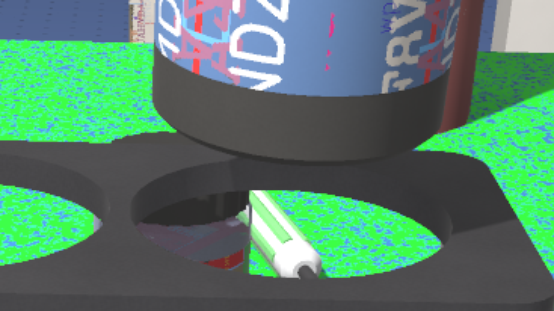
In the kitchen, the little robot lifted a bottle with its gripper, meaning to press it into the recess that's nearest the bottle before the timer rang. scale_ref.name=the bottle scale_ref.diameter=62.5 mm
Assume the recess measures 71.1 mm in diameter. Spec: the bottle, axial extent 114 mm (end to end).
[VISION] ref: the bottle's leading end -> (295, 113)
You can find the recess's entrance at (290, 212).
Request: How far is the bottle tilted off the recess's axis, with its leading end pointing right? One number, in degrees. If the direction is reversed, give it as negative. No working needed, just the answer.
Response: -1
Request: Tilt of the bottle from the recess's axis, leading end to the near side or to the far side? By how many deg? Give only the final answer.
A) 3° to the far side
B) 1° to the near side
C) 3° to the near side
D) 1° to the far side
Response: A
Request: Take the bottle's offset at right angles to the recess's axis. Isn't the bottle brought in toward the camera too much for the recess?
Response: No
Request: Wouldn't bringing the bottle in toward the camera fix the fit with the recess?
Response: Yes
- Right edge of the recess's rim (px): (451, 222)
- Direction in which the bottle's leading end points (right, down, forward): [-0.05, 0.85, 0.53]
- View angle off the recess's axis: 69°
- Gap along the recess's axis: 22 mm
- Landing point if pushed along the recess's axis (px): (289, 206)
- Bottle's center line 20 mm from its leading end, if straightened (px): (302, 20)
